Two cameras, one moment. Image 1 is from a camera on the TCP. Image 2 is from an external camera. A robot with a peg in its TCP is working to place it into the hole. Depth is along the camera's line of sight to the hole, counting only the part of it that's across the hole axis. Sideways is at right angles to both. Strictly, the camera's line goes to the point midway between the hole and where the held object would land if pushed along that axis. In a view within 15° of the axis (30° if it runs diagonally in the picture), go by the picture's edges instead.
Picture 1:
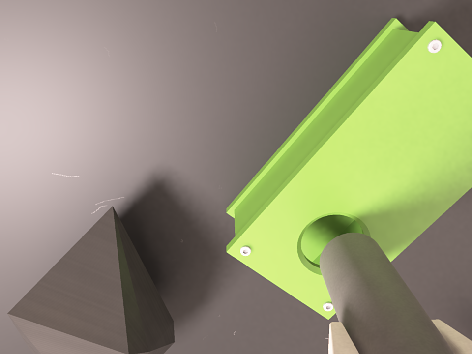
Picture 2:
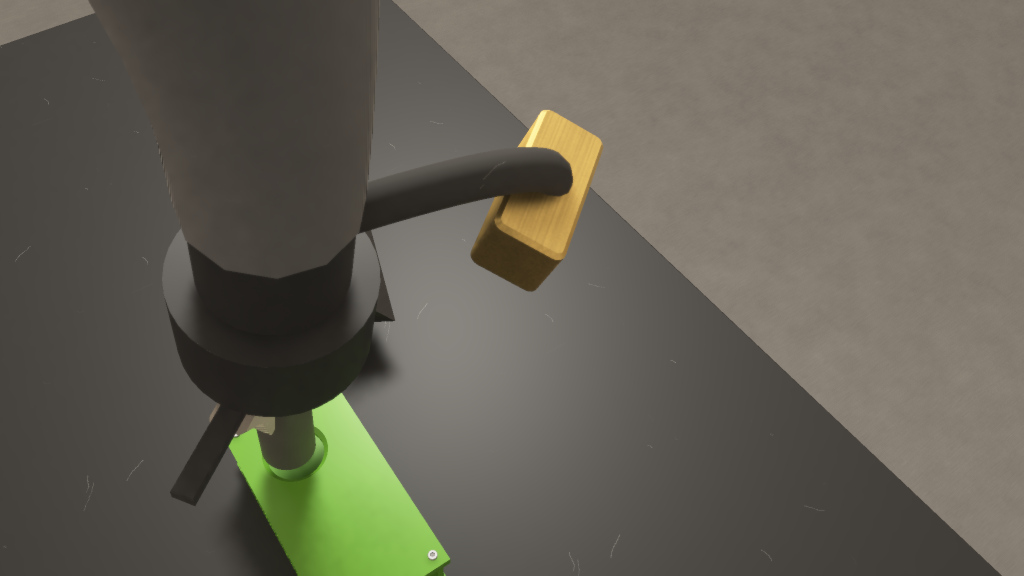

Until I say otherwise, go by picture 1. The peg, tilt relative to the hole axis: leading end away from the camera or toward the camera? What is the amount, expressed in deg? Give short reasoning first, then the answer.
Leading end at (351, 261)
30 mm back along its center line: (375, 308)
If it were straight, that would be at (377, 316)
The difference has a component of 7.3 px toward the camera
At about 2.54 px/mm, that's 7.3 / 2.54 = 2.9 mm
Its back end leans asin(2.9 / 30) = 6° that way, so its leading end points away from the camera
=> Away, 6°
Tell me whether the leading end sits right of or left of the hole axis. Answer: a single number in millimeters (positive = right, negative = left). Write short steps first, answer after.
Leading end at (351, 261), hole at (333, 245)
Gap along the axis ≈ 12.8 mm
Pushed straight in, it lands at (342, 243)
Its miss has a component of 8.4 px right
Scale that way ≈ 2.5 px/mm
Offset = 8.4 / 2.5 = 3.4 mm
=> 3.4
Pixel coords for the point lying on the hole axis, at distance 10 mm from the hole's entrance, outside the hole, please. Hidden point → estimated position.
(340, 259)
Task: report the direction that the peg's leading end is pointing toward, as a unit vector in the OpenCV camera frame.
[0.01, -0.29, 0.96]
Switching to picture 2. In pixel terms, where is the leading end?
(288, 445)
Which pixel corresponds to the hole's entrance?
(295, 451)
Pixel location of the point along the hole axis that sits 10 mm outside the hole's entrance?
(291, 441)
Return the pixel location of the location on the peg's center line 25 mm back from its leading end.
(284, 418)
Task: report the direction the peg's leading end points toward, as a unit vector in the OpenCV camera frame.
[-0.13, 0.59, 0.79]
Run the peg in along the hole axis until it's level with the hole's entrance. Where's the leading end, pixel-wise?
(293, 458)
